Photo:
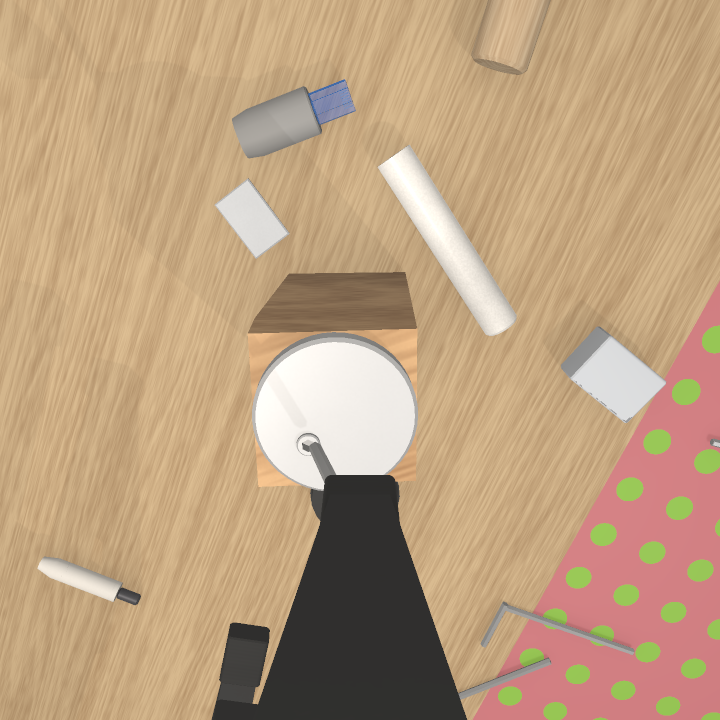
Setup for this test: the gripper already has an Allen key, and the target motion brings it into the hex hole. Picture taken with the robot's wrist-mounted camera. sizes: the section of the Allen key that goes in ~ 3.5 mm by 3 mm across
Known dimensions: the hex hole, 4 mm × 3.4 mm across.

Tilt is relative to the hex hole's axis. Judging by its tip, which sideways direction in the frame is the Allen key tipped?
Left
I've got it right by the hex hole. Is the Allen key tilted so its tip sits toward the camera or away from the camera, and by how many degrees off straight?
Tip away from the camera, 7.6°
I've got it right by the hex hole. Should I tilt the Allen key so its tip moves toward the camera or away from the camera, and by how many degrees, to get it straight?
Tip toward the camera, 7.6°
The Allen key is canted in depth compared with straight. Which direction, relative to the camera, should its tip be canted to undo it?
Toward the camera
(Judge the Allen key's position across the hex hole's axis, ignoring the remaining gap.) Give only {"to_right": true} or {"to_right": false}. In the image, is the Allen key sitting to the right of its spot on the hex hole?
{"to_right": true}
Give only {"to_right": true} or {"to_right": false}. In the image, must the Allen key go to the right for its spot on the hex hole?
{"to_right": false}
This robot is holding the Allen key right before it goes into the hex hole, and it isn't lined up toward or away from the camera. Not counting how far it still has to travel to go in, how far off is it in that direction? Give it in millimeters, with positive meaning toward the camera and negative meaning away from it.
+1.9 mm
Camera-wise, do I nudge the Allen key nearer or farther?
farther
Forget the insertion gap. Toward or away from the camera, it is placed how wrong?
Too much toward the camera
